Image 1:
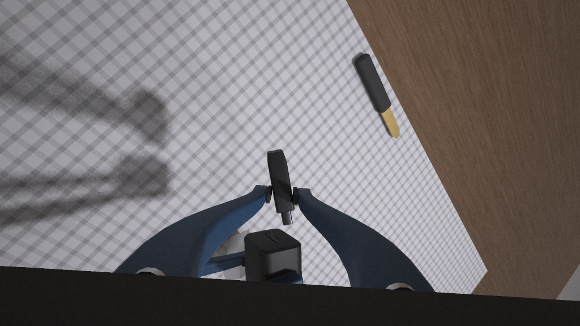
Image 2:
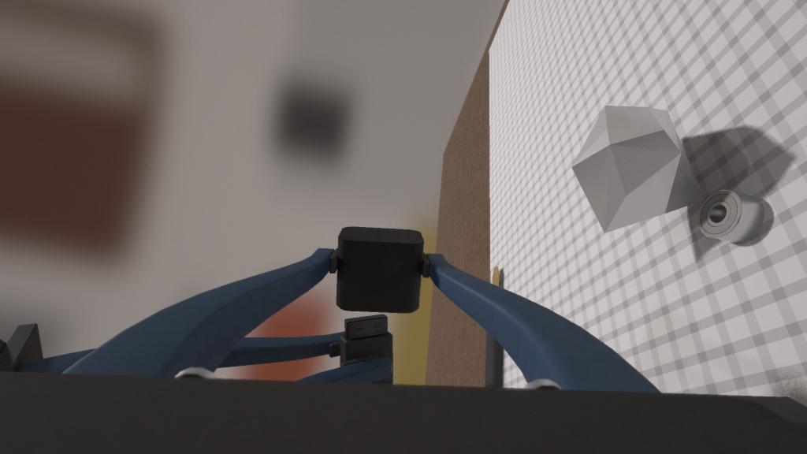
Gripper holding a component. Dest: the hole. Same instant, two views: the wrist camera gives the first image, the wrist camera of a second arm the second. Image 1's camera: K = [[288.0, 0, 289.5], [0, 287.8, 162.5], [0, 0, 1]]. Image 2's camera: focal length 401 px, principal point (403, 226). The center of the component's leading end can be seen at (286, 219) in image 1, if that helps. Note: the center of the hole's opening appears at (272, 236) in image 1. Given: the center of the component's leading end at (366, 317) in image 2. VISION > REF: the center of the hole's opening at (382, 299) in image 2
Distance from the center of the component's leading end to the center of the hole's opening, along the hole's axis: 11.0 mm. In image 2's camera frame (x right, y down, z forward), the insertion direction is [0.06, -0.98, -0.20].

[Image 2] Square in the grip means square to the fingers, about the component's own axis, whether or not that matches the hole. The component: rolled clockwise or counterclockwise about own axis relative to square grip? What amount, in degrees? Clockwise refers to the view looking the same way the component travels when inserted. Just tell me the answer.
Counterclockwise, 5 degrees
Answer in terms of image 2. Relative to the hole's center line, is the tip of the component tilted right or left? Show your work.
Tip at (366, 317)
10 mm back along its center line: (366, 340)
If it were straight, that would be at (365, 339)
The difference has a component of 1.3 px right
At about 2.3 px/mm, that's 1.3 / 2.3 = 0.6 mm
Its rear end leans asin(0.6 / 10) = 3° that way, so its tip points left
=> Left
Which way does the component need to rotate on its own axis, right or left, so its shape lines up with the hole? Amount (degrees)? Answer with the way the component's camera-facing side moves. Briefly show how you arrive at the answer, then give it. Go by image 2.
Across its tip, its midline runs from (345, 320) to (386, 315)
Matched to the hole, that would run from (344, 318) to (387, 317)
So it's rolled about 22° right
=> Left, 22 degrees
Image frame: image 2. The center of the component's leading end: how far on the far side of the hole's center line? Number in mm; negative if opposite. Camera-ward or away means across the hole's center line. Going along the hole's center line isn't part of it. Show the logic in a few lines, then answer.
Image 2: tip at (366, 317), hole at (382, 299)
Image 1: tip at (286, 219), hole at (272, 236)
Let g be the gap along the axis, d the offset away from image 2's camera, and s the offset to the right in image 2
s ≈ -6.5 mm
In image 2 it looks 8.0 mm out along the axis: 0.93 g - 0.37 d - 0.01 s = 8.0
In image 1 it looks 8.1 mm across the axis (right is positive): 0.92 d - 0.4 s = 8.1
Solving: g = 10.9 mm, d = 6.0 mm
=> +6.0
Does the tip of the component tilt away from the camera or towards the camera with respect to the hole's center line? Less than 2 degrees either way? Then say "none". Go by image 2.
Away
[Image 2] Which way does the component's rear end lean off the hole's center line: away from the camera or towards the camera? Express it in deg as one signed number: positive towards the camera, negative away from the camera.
+8
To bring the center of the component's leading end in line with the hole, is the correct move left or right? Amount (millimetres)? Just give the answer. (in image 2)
Right, 6.5 mm
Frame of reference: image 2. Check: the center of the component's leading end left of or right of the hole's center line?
Left
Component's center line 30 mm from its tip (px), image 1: (277, 168)
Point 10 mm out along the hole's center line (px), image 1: (272, 220)
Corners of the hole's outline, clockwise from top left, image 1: (262, 232), (270, 231), (284, 241), (275, 243)
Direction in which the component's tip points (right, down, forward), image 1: [0.17, 0.98, 0.12]
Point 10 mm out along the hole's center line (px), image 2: (381, 322)
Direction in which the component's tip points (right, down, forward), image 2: [0.00, -1.00, -0.06]
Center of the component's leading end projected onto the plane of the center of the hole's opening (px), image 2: (367, 293)
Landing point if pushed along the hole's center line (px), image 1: (287, 238)
